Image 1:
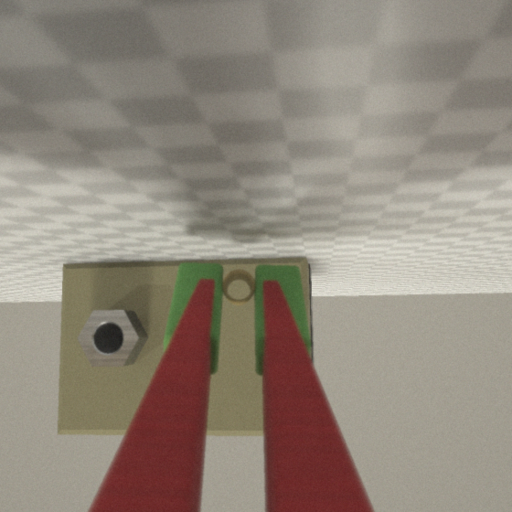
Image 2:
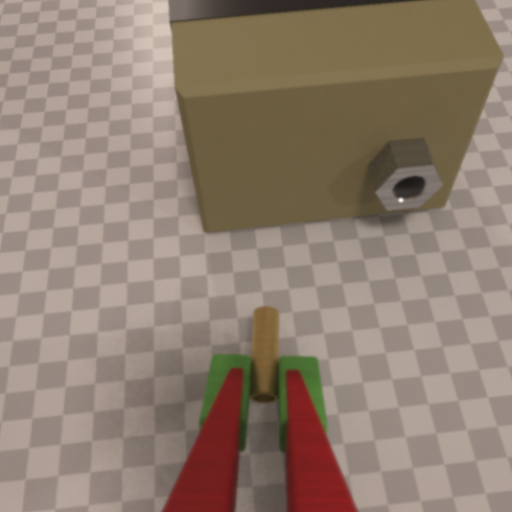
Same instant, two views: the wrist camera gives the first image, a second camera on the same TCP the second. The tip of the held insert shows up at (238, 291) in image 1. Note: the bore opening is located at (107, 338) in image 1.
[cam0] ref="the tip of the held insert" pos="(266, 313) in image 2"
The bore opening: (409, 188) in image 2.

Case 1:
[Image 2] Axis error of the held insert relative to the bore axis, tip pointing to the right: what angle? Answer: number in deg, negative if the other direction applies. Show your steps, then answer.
Tip at (266, 313)
20 mm back along its center line: (264, 382)
If it were straight, that would be at (275, 382)
The difference has a component of 10.4 px to the left
At about 3.97 px/mm, that's 10.4 / 3.97 = 2.6 mm
Its tail end leans asin(2.6 / 20) = 7° that way, so its tip points to the right
So: 7
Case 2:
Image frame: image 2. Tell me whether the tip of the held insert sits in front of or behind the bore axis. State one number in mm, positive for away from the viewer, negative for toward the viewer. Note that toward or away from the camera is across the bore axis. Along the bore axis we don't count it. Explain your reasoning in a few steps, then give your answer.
Image 2: tip at (266, 313), bore at (409, 188)
Image 1: tip at (238, 291), bore at (107, 338)
Let g be the gap along the axis, d the offset away from image 2's camera, and s the offset to the right in image 2
s ≈ -44.7 mm
In image 2 it looks 17.3 mm out along the axis: 0.78 g + 0.62 d + 0.11 s = 17.3
In image 1 it looks -9.6 mm across the axis (down is positive): -0.98 d + 0.18 s = -9.6
Solving: g = 27.2 mm, d = 1.6 mm
So: 1.6
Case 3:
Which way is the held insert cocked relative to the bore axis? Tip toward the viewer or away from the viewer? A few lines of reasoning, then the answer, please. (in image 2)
Tip at (266, 313)
20 mm back along its center line: (264, 382)
If it were straight, that would be at (275, 382)
The difference has a component of 1.5 px toward the viewer
At about 1.73 px/mm, that's 1.5 / 1.73 = 0.9 mm
Its tail end leans asin(0.9 / 20) = 3° that way, so its tip points away from the viewer
So: Away
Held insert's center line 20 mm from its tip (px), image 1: (238, 287)
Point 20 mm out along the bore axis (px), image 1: (81, 339)
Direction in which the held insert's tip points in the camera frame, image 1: [-0.01, 0.14, 0.99]
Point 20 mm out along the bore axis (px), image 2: (428, 246)
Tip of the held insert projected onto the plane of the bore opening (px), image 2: (255, 232)
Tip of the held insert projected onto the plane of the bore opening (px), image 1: (251, 296)
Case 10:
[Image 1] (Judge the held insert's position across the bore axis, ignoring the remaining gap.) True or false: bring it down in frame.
True
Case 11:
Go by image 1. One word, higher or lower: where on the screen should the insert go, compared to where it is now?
lower
